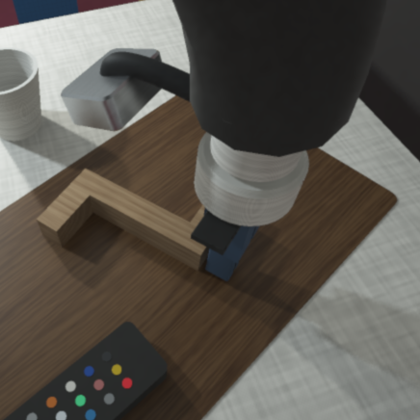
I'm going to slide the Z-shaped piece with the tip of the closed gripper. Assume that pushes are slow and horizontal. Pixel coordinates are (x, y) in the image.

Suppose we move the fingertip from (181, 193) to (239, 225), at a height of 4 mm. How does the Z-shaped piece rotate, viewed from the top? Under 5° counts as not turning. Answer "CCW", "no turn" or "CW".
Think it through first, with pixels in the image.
In the image, it goes mostly right.
The center of mass is at (138, 217). Projected to the push's height, it's at (139, 223).
The push's line passes above the center of mass.
Pushing right, above the center of mass, turns it clockwise.
Answer: CW
